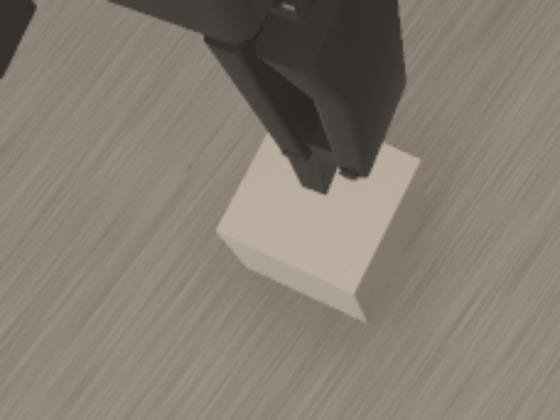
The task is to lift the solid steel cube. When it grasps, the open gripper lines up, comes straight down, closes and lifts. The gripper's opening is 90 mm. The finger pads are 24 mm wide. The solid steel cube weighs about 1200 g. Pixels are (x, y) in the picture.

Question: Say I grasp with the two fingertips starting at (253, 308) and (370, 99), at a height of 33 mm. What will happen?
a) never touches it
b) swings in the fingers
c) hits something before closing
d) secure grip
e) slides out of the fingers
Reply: d
